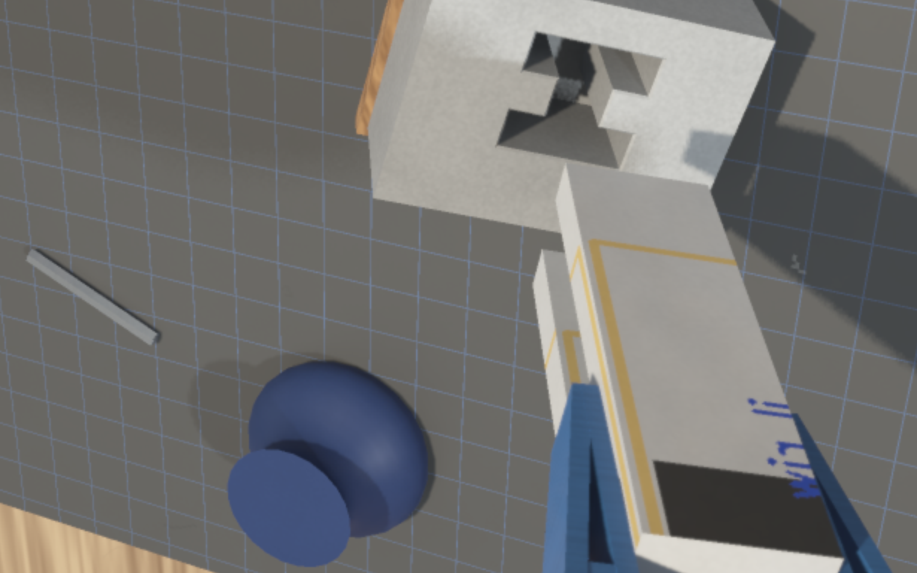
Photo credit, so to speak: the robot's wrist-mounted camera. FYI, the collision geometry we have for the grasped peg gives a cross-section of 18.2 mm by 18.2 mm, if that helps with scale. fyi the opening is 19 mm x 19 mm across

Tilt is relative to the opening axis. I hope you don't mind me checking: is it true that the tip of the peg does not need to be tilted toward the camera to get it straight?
No
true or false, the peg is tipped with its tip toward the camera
false
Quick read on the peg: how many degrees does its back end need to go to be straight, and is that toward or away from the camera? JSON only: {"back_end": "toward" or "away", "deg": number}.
{"back_end": "away", "deg": 4}
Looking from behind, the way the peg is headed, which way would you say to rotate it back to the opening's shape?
Clockwise.
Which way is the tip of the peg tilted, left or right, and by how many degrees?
Right, 2 degrees
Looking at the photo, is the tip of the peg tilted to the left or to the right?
To the right.
